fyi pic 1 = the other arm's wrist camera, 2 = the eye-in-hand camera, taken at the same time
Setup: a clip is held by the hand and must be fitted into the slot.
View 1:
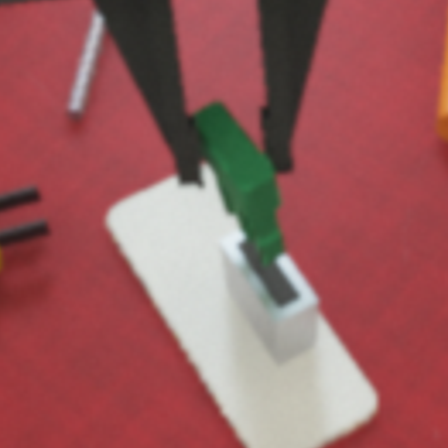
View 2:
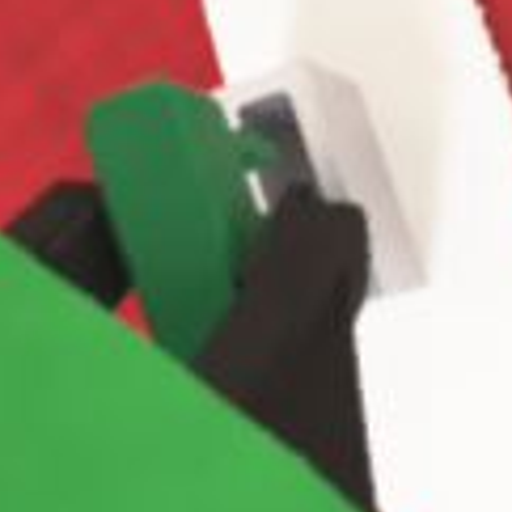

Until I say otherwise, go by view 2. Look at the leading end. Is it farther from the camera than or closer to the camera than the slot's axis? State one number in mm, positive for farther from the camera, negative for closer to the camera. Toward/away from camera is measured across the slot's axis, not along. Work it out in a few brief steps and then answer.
View 2: leading end at (279,242), slot at (292,192)
View 1: leading end at (255,232), slot at (268,270)
Let g be the gap along the axis, d the offset away from view 2's camera, and s the offset downward in view 2
s ≈ 5.9 mm
In view 2 it looks 0.8 mm out along the axis: 0.34 g + 0.94 d - 0.06 s = 0.8
In view 1 it looks 10.2 mm out along the axis: 0.53 g + 0.08 d + 0.84 s = 10.2
Solving: g = 10.3 mm, d = -2.5 mm
Answer: -2.5
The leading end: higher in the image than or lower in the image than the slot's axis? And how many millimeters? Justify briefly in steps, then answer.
Leading end at (279,242), slot at (292,192)
Gap along the axis ≈ 10.1 mm
Pushed straight in, it lands at (308,242)
Its miss has a component of 49.1 px down in the image
Scale that way ≈ 8.31 px/mm
Offset = 49.1 / 8.31 = 5.9 mm
Answer: 5.9 mm lower
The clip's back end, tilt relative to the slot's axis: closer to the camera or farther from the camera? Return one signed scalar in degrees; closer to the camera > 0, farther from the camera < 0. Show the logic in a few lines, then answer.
If it were straight, the clip would be seen about 20° from end-on
It's seen about 13° from end-on
Its back end leans 20 - 13 = 7° closer to the camera, so its leading end points farther from the camera
Answer: 7
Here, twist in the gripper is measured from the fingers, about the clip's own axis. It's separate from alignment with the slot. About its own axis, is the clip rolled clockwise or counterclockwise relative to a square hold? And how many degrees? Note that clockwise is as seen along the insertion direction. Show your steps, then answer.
Across its leading end, its midline runs from (246,151) to (315,333)
Square in the fingers, that would run from (283,146) to (278,338)
So it's rolled about 23° counterclockwise
Answer: 23° counterclockwise
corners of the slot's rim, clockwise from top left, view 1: (234,243), (257,232), (303,297), (279,310)
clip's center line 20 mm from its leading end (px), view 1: (242,186)
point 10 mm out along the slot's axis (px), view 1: (267,250)
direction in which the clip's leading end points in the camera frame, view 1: [0.15, 0.38, 0.91]
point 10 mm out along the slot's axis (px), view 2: (262,188)
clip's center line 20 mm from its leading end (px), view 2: (231,246)
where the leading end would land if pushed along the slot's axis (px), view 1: (256,253)
